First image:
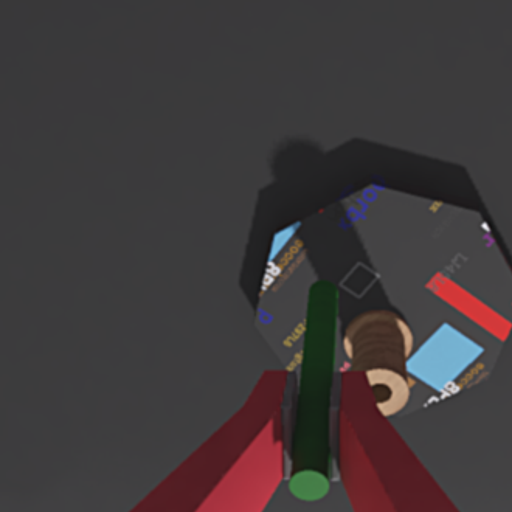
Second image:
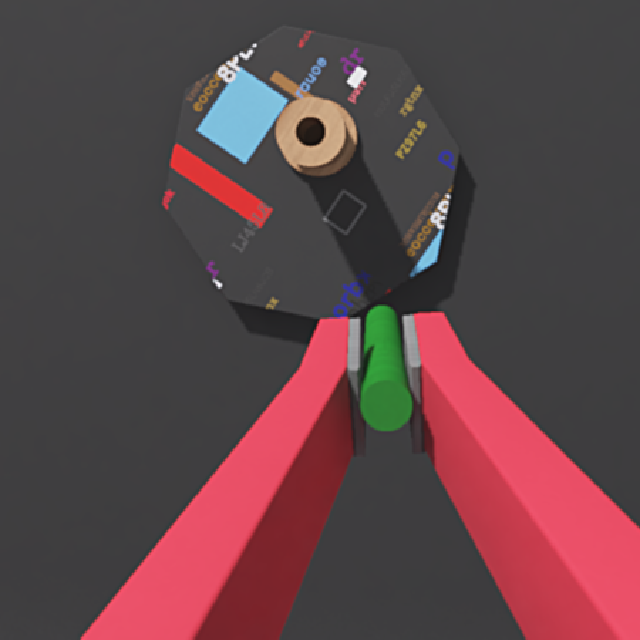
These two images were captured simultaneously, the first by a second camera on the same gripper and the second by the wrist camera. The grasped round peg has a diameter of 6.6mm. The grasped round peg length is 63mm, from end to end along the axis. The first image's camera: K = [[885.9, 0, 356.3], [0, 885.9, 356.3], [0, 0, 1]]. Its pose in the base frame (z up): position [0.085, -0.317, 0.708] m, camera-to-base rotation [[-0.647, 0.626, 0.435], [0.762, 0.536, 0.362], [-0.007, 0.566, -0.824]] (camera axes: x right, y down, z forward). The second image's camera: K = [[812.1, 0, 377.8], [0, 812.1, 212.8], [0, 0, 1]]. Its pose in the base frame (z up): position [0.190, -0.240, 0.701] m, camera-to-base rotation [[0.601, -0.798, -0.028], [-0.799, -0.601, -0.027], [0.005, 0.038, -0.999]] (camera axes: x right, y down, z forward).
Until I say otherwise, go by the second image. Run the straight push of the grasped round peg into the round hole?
Not yet. Move the grasped round peg 16 mm to the left and 40 mm toward the top of the picture. Then slide it straight in.
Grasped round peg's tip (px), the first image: [323, 292]
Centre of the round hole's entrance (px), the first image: [379, 393]
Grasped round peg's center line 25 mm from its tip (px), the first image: [318, 355]
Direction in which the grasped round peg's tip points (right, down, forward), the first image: [0.01, -0.57, 0.82]
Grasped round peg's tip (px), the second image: [382, 321]
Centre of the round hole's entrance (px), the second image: [310, 131]
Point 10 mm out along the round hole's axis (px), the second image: [306, 128]
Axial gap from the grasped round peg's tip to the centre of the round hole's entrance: 17 mm
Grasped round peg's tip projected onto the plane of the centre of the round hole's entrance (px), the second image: [381, 308]
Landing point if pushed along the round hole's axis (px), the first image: [326, 257]
